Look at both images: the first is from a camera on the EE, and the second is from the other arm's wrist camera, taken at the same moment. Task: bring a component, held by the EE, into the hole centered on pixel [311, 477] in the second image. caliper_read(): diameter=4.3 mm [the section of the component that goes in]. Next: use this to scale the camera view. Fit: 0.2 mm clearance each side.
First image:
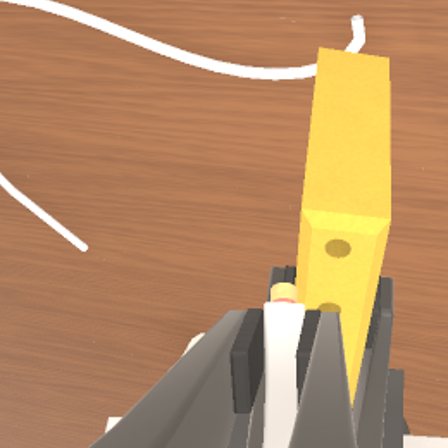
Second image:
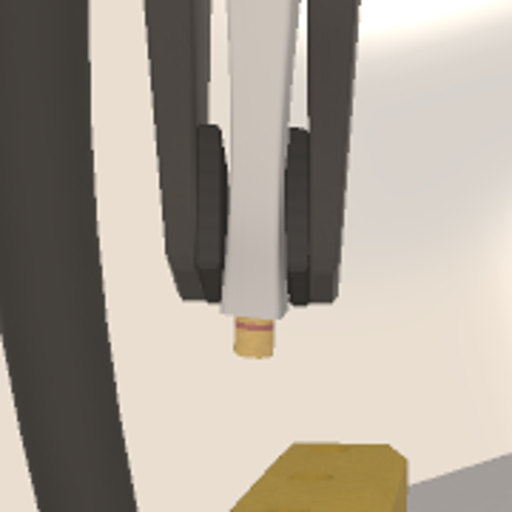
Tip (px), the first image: (284, 289)
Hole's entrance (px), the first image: (329, 310)
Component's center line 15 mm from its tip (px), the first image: (283, 371)
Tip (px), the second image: (253, 353)
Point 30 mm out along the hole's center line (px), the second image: (306, 158)
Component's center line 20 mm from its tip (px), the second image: (259, 162)
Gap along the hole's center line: 10.5 mm
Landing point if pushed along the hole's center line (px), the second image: (256, 447)
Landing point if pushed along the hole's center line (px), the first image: (289, 244)
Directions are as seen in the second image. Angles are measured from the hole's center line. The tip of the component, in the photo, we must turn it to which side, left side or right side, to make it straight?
right
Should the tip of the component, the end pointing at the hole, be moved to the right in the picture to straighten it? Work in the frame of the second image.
Yes
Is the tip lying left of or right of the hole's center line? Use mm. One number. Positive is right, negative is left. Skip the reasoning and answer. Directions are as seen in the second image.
-5.6
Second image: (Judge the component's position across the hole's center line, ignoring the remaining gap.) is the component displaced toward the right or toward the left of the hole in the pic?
toward the left
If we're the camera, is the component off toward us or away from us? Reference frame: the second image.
away from us
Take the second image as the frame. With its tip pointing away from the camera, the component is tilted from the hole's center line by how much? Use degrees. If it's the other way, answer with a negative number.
+9
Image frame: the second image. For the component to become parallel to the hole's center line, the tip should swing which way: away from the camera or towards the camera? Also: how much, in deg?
9 degrees towards
